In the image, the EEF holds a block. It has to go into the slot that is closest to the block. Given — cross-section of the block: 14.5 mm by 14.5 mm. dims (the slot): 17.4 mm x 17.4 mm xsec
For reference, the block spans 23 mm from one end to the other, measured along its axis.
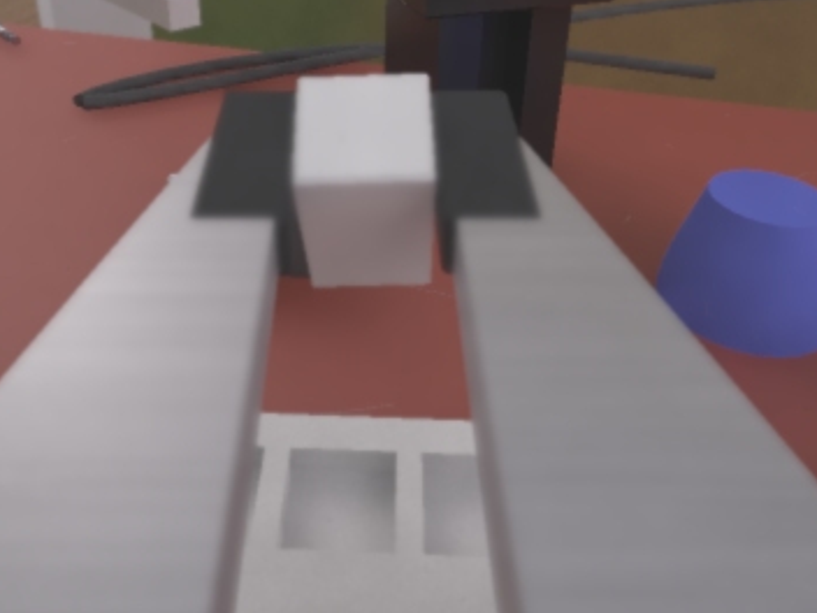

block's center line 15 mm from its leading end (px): (366, 169)
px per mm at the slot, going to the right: 6.5
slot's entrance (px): (339, 497)
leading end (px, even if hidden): (371, 236)

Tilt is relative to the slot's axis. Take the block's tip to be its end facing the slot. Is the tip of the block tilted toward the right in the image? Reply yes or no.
yes
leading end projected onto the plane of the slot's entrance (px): (367, 469)

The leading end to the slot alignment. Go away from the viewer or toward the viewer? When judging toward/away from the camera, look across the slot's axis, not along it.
toward

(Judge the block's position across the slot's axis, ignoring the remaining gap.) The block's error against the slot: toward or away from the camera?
Away

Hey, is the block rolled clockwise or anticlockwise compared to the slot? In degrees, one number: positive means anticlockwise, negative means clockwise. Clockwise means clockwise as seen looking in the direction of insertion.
2.3
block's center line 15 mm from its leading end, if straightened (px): (372, 137)
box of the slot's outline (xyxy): [275, 447, 396, 553]

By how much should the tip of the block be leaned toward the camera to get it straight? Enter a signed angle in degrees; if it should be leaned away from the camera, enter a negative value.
21.4°

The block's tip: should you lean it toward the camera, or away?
toward

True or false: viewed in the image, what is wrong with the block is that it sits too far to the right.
True

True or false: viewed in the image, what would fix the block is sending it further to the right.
False
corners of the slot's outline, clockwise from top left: (290, 447), (396, 451), (395, 553), (275, 548)
